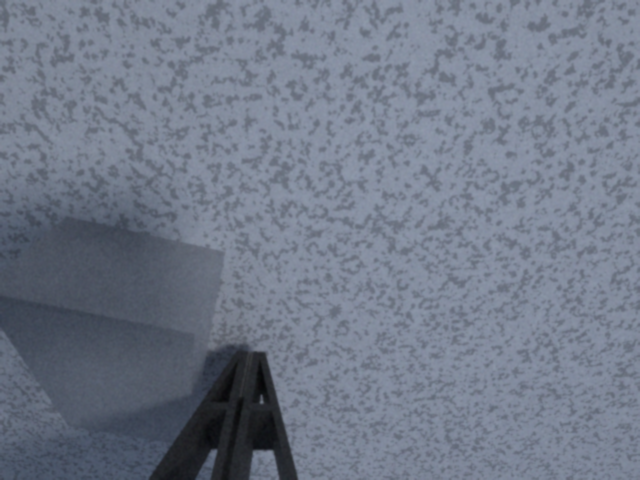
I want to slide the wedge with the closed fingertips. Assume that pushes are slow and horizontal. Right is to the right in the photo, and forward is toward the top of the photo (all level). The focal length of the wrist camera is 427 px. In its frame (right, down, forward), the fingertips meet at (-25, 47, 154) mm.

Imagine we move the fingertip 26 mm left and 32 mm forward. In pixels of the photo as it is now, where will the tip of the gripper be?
(163, 296)

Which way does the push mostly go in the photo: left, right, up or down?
left

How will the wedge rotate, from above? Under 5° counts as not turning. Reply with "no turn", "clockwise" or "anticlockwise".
anticlockwise

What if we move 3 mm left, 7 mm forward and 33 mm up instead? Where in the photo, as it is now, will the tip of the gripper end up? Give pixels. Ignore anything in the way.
(221, 438)

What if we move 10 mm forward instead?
(249, 347)

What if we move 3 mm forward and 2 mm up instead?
(250, 366)
